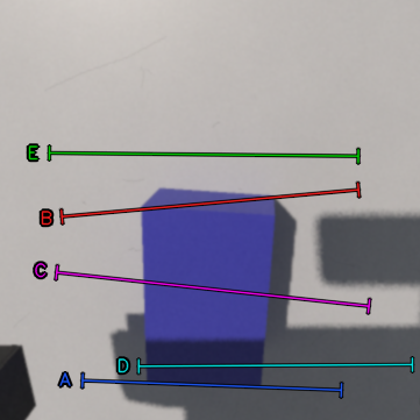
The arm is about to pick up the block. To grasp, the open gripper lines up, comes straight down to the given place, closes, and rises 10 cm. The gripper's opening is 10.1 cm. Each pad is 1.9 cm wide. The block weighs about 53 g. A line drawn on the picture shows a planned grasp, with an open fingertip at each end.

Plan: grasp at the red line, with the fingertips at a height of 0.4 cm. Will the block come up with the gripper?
Yes
